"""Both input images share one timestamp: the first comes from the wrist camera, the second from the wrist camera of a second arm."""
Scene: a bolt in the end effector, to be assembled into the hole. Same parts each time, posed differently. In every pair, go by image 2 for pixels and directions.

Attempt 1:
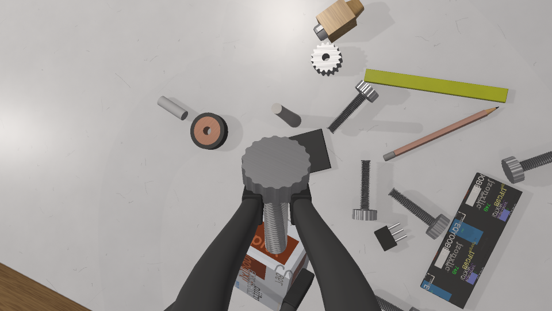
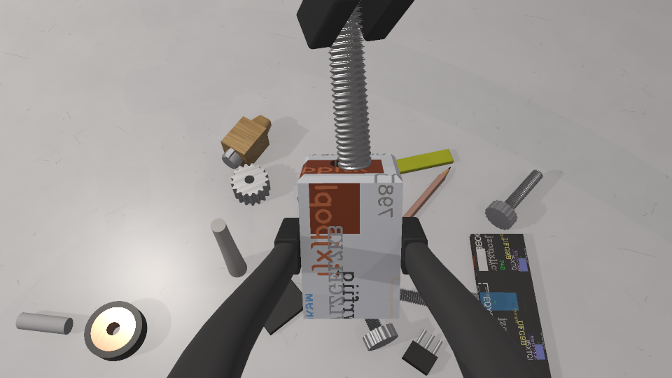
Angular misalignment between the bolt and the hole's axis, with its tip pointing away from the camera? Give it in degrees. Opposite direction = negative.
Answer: 2.0

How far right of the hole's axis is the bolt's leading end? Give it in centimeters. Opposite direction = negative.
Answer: 0.27

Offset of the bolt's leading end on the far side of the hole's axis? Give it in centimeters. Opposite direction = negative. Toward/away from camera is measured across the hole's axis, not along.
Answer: -0.49

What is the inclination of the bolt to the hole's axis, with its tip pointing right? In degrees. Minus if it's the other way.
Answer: 3.9
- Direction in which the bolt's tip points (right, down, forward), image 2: [0.08, 0.93, 0.36]

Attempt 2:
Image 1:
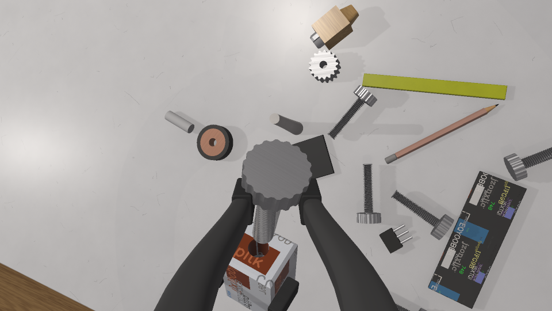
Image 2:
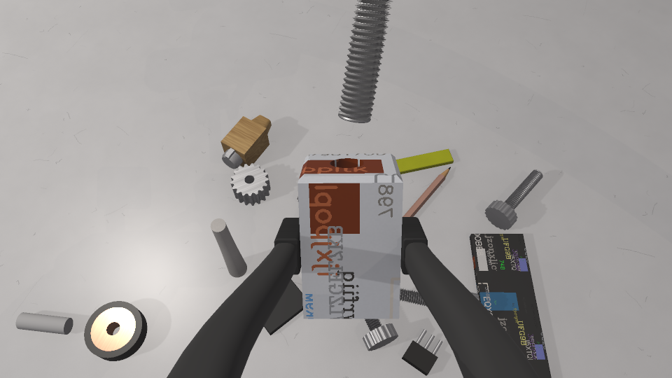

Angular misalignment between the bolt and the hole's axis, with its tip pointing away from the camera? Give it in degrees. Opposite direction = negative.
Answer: 3.7

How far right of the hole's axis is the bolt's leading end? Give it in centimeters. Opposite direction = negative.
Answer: 0.26

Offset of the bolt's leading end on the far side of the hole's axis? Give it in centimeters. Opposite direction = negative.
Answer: 0.13

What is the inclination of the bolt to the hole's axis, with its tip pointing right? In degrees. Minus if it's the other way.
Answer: -9.6
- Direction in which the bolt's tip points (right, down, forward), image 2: [-0.15, 0.91, 0.39]

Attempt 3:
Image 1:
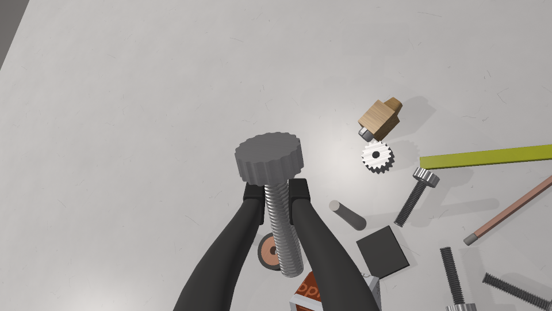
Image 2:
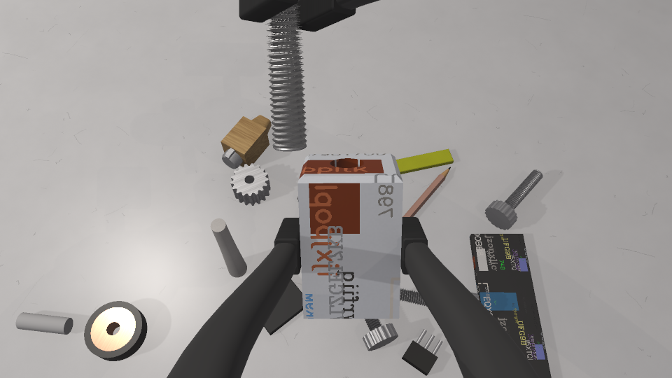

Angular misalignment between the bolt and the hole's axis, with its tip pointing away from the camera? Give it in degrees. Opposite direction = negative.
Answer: -0.5

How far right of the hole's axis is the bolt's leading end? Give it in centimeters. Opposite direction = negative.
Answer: -1.98

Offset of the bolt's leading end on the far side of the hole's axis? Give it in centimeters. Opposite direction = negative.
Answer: -0.38

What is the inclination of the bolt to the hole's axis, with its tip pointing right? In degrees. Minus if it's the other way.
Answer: 0.2
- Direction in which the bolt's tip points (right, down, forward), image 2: [0.02, 0.95, 0.33]

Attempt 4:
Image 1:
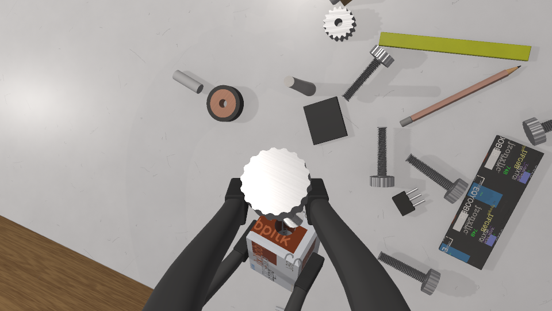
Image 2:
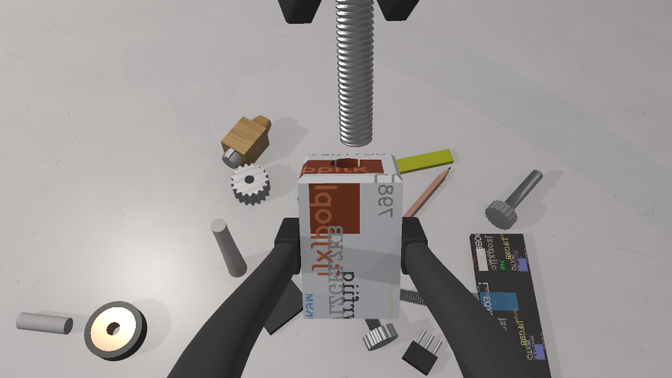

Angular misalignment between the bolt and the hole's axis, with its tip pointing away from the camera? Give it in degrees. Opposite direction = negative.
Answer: 15.8

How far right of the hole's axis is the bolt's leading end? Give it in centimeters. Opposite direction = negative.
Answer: 0.32

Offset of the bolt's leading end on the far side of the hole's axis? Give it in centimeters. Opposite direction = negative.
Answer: 0.33

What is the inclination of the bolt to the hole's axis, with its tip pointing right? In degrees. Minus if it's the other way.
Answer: 0.5
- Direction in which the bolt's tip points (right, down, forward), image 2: [0.03, 0.82, 0.58]

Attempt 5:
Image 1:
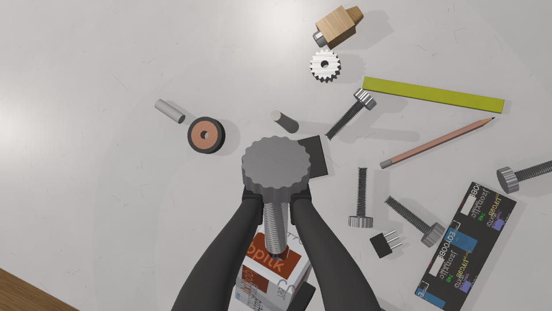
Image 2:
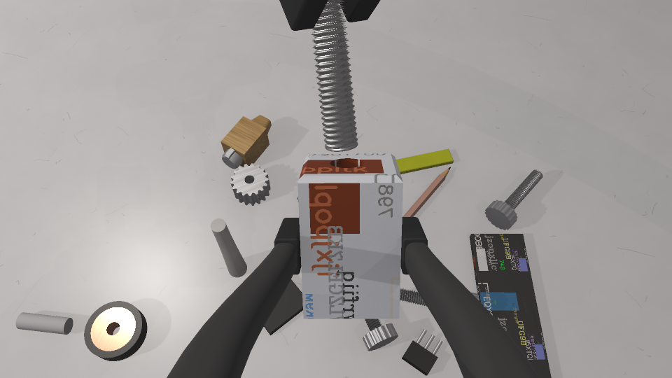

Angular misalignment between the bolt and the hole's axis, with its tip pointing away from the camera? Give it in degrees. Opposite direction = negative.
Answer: 2.5

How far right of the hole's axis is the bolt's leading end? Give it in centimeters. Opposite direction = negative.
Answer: -0.19

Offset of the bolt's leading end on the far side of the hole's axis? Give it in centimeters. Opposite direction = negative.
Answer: -0.12

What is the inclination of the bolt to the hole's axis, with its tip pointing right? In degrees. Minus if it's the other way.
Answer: 5.2
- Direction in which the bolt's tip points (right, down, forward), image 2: [0.11, 0.92, 0.37]

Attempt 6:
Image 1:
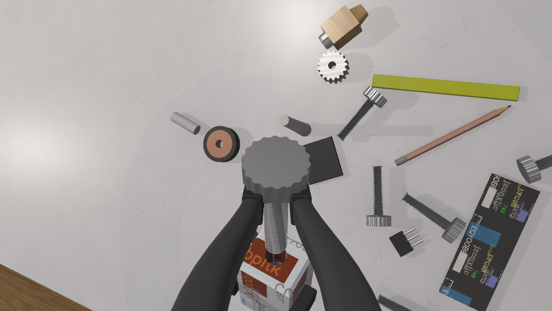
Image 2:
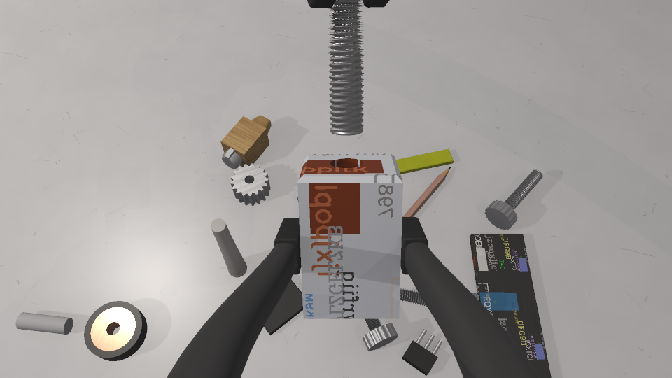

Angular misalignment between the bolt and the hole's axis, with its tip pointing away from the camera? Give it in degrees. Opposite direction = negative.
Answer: 0.0

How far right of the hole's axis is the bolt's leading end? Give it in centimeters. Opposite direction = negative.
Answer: 0.00

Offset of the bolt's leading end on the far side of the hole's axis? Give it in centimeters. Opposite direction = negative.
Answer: 0.00

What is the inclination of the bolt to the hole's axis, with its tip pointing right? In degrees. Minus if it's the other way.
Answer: 0.0
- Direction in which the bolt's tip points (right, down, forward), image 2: [0.02, 0.94, 0.33]
